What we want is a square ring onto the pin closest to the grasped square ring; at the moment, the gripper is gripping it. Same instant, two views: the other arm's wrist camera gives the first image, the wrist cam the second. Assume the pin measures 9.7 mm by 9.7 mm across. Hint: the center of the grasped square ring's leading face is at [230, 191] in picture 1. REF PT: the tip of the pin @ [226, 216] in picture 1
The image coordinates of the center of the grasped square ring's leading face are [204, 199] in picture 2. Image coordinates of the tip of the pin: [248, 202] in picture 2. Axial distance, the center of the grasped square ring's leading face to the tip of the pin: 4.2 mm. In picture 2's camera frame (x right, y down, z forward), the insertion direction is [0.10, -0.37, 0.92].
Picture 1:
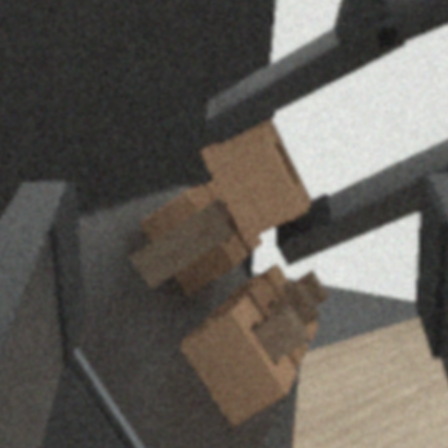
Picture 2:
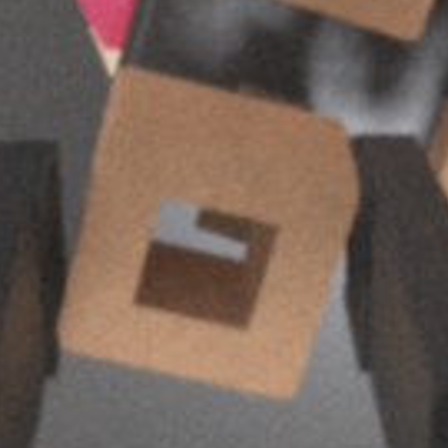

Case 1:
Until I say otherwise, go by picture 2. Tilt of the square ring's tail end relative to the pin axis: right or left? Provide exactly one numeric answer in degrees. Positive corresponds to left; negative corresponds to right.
-7
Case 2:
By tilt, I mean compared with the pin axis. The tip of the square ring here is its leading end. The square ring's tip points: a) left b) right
a
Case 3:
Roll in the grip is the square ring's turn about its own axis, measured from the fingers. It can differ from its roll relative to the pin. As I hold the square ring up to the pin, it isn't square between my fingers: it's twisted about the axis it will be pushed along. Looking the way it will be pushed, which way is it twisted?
Clockwise
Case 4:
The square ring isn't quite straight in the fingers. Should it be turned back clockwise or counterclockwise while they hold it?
It should be turned back counterclockwise, 16 degrees.
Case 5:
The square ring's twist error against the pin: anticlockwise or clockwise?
The twist error is anticlockwise.
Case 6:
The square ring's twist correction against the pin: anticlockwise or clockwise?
The twist correction is clockwise.
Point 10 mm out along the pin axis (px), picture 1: [259, 194]
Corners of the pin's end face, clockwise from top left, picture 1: [213, 201], [219, 198], [240, 230], [234, 234]
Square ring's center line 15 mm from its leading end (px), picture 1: [283, 165]
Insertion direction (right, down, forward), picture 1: [-0.82, 0.54, 0.19]
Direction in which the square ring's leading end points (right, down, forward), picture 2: [-0.01, -0.42, 0.91]
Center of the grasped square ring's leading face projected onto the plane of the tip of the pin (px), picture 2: [208, 186]
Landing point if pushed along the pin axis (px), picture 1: [216, 200]
